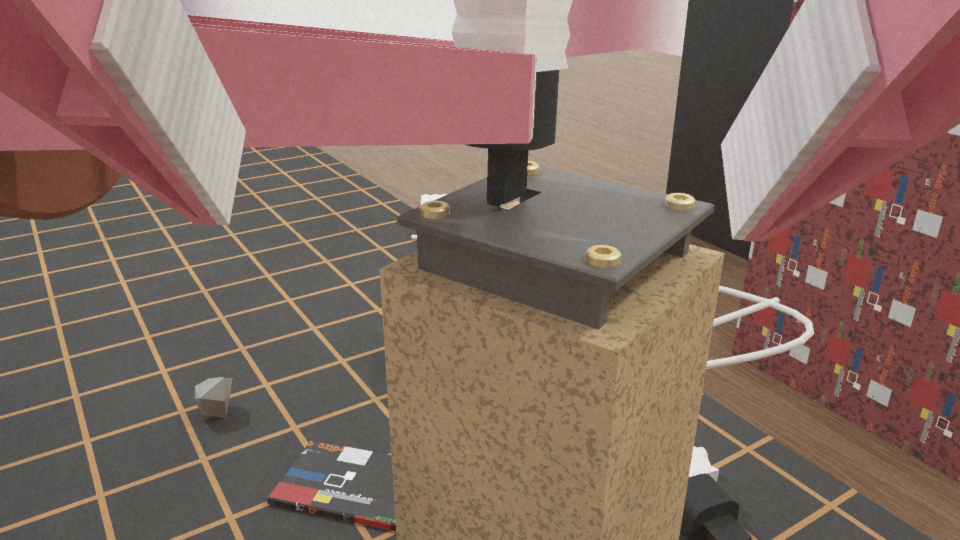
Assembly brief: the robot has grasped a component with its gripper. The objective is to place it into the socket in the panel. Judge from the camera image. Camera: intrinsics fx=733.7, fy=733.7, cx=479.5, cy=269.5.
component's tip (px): [506, 198]
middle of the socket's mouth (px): [514, 197]
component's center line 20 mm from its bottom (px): [510, 100]
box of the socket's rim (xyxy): [486, 187, 542, 209]
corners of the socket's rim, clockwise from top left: [486, 203], [520, 187], [542, 192], [508, 209]
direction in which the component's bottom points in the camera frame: [-0.03, 0.95, 0.32]
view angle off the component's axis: 77.3 deg
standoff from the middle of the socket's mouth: 0.8 mm
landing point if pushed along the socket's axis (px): [506, 201]
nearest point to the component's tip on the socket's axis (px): [514, 194]

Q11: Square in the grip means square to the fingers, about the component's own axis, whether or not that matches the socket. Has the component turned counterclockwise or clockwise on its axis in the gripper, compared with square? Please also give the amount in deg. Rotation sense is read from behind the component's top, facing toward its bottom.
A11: clockwise, 11.7 deg

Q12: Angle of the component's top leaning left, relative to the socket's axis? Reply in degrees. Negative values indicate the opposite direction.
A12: -1.2

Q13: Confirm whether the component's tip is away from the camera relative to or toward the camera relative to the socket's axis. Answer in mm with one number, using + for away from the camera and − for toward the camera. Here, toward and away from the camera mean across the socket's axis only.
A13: -2.5

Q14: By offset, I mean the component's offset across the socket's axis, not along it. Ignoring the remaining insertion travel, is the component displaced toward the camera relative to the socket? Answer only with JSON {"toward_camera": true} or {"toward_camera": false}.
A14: {"toward_camera": true}

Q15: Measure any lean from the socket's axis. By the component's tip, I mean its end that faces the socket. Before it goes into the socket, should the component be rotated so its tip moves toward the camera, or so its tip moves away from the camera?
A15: It should be rotated so its tip moves away from the camera.

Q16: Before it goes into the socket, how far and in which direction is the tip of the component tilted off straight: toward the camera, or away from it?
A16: 7.2° toward the camera

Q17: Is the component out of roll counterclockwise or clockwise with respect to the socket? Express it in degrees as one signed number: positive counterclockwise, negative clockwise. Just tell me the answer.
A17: +10.1

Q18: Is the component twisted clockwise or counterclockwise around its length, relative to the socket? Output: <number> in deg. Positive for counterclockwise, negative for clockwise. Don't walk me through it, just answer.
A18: +10.1
